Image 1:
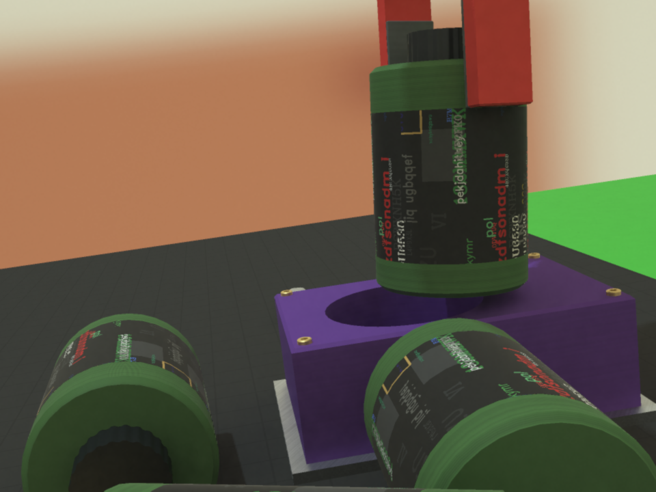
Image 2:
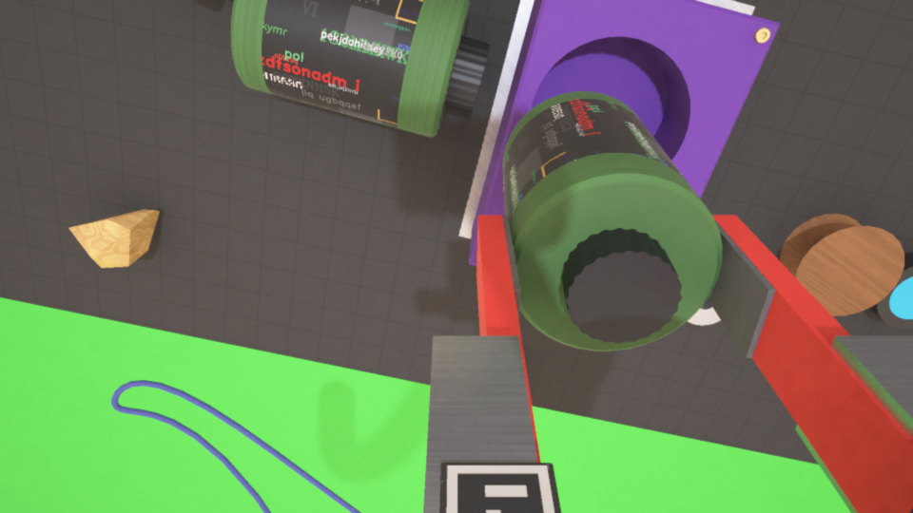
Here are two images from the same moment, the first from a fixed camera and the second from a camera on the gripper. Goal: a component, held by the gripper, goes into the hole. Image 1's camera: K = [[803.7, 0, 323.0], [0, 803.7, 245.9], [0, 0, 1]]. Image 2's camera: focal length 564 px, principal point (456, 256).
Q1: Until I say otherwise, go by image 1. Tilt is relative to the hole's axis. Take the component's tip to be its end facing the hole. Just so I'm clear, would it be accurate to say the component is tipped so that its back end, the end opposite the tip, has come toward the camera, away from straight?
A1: No
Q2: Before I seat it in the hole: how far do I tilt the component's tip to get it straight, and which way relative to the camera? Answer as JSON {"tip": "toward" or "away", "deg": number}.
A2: {"tip": "away", "deg": 3}
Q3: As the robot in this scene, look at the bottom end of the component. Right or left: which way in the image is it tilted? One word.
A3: left
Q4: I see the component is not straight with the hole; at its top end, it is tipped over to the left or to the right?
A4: It is tipped to the right.
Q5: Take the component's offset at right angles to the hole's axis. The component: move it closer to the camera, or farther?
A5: Farther
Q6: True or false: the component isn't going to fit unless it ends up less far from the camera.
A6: False
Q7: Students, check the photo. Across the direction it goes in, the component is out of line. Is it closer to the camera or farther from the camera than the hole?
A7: Closer
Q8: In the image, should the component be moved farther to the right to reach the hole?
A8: No
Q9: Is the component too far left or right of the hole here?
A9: right
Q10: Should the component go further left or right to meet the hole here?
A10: left
